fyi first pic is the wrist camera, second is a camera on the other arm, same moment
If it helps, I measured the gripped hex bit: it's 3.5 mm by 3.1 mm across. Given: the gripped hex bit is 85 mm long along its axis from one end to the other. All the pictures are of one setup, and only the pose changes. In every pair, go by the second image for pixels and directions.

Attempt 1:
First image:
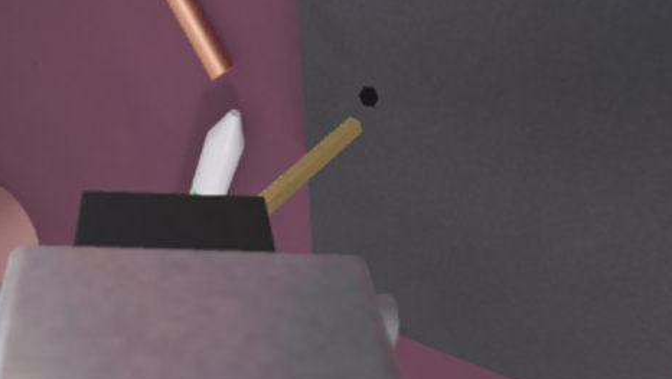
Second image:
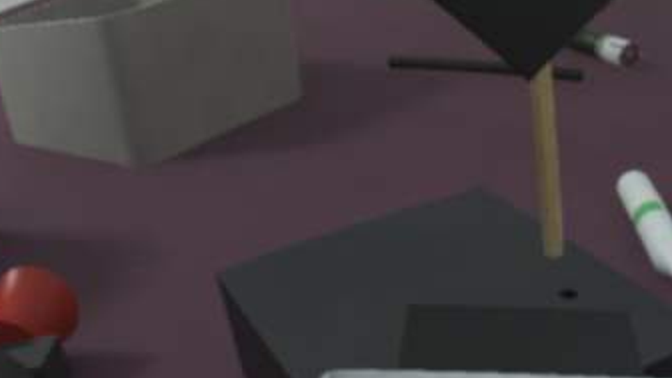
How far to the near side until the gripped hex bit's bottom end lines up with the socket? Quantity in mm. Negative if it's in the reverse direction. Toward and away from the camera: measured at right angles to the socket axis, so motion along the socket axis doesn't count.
-1
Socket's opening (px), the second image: (568, 294)
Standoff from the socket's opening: 9 mm

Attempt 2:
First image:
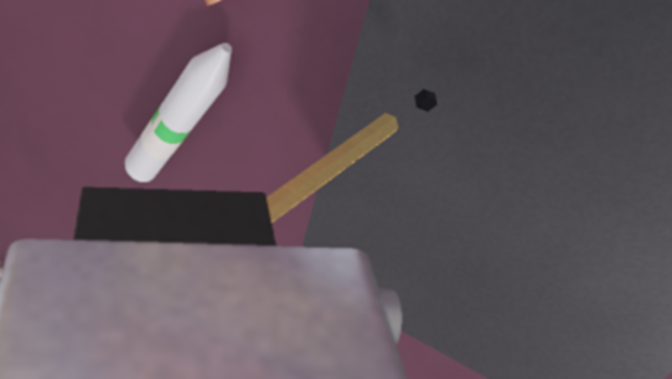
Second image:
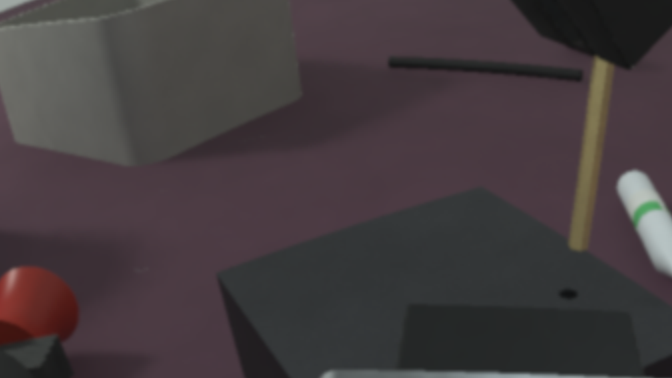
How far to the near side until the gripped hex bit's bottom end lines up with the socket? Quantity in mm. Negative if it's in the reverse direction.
1
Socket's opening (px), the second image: (568, 294)
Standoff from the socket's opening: 9 mm

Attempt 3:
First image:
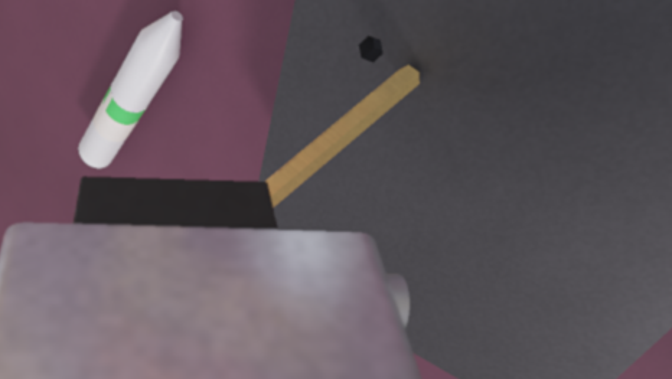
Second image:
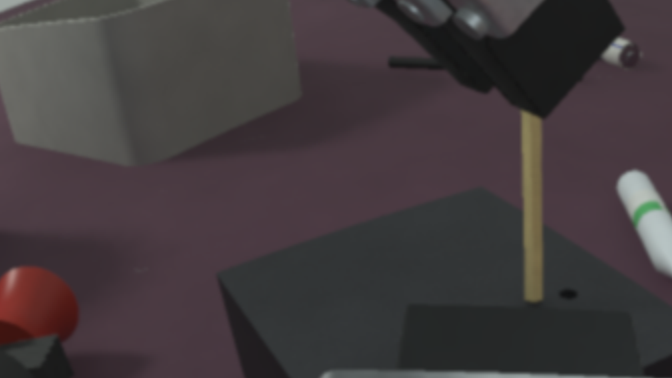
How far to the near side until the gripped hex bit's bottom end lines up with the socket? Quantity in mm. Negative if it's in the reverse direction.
-3
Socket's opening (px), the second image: (568, 294)
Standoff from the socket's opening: 1 mm

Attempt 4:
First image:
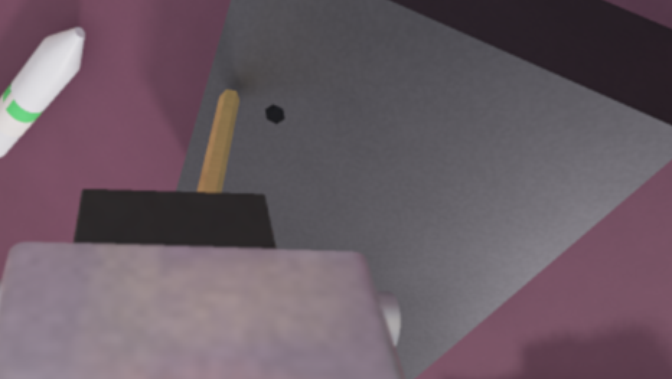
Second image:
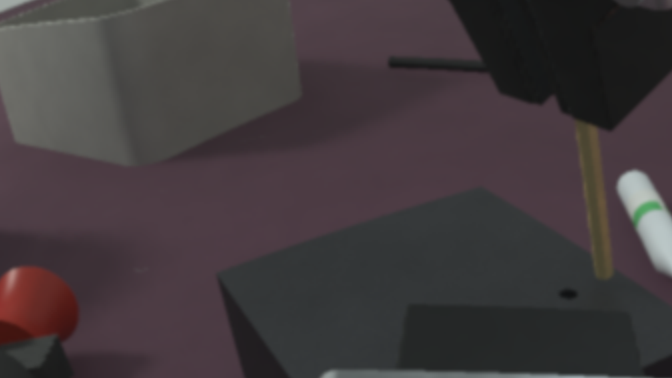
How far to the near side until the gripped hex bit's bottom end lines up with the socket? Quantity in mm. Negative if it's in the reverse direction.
5
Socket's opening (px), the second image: (568, 294)
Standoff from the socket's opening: 2 mm

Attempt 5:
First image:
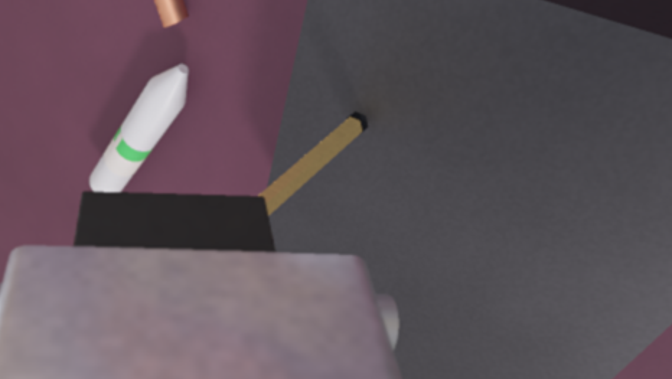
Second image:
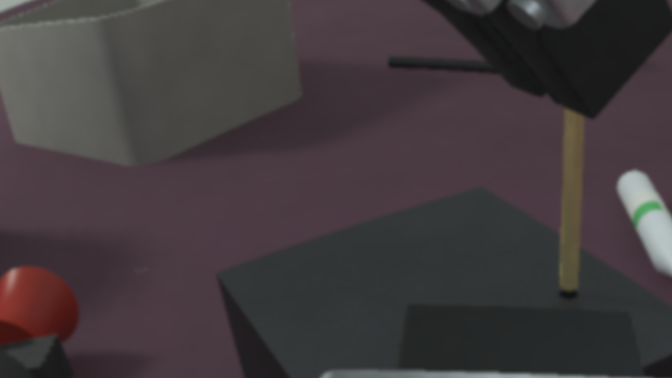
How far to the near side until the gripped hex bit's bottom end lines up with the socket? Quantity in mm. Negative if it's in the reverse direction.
0
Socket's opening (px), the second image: (568, 294)
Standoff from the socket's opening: 2 mm

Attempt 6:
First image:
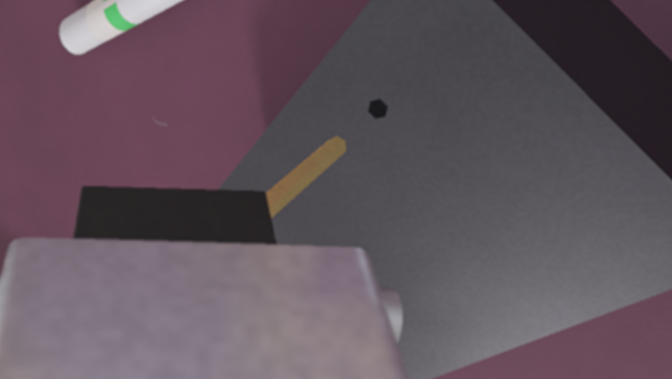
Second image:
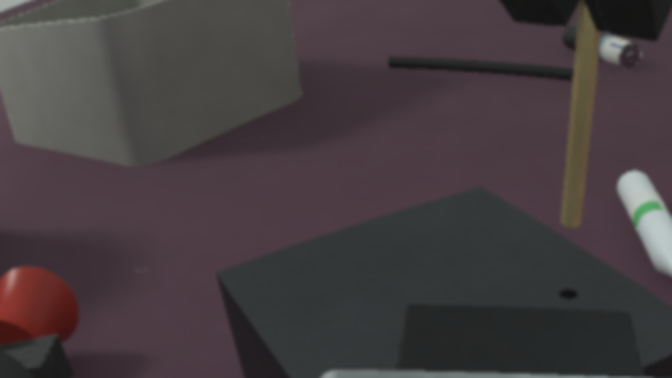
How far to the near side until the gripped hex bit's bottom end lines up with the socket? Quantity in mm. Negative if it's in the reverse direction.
0
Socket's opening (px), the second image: (568, 294)
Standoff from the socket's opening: 15 mm
